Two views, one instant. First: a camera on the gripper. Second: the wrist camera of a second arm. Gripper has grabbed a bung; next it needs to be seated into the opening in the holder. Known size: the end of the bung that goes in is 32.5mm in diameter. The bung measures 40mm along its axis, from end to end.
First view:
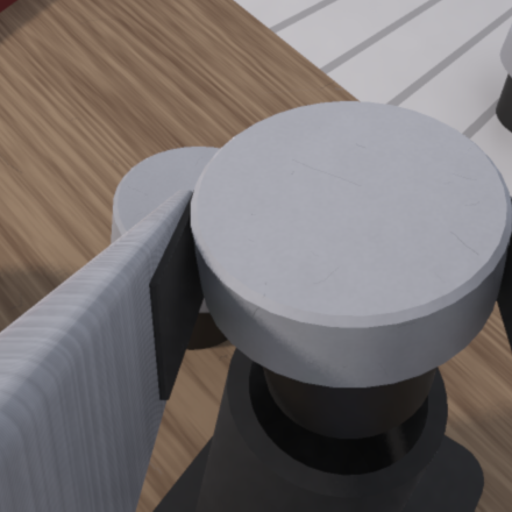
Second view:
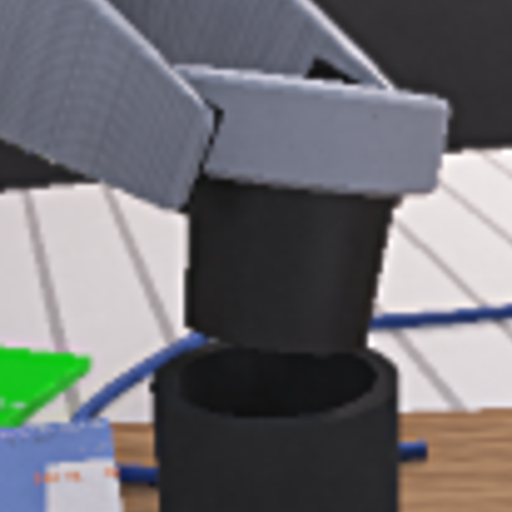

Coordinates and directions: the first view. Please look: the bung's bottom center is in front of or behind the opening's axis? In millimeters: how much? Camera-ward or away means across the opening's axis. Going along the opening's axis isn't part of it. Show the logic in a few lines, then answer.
The first view: bottom at (350, 360), opening at (340, 387)
The second view: bottom at (275, 332), opening at (275, 377)
Let g be the gap along the axis, d the offset away from the first view's camera, and s the offset to the right in the first view
s ≈ -0.2 mm
In the first view it looks 4.7 mm out along the axis: 0.58 g + 0.82 d = 4.7
In the second view it looks 7.2 mm out along the axis: 0.93 g - 0.33 d - 0.17 s = 7.2
Solving: g = 7.8 mm, d = 0.2 mm
Answer: Behind, 0.2 mm
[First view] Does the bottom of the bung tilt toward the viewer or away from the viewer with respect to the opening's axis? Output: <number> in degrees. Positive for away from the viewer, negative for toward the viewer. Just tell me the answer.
4
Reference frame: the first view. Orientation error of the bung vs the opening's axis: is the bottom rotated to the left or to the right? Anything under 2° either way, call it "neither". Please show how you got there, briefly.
Bottom at (350, 360)
30 mm back along its center line: (352, 243)
If it were straight, that would be at (395, 246)
The difference has a component of 41.2 px to the left
At about 6.63 px/mm, that's 41.2 / 6.63 = 6.2 mm
Its back end leans asin(6.2 / 30) = 12° that way, so its bottom points to the right
Answer: Right
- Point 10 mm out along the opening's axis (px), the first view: (353, 355)
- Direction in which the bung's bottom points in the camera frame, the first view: [-0.05, 0.76, 0.65]
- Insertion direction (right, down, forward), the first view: [-0.26, 0.74, 0.62]
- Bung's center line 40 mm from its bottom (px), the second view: (306, 84)
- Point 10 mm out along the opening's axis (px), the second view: (273, 319)
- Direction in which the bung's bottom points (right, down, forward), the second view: [-0.13, 0.95, 0.28]
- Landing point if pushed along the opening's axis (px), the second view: (276, 377)
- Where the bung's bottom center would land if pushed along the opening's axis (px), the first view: (340, 385)
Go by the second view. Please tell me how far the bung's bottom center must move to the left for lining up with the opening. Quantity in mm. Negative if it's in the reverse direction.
0.3
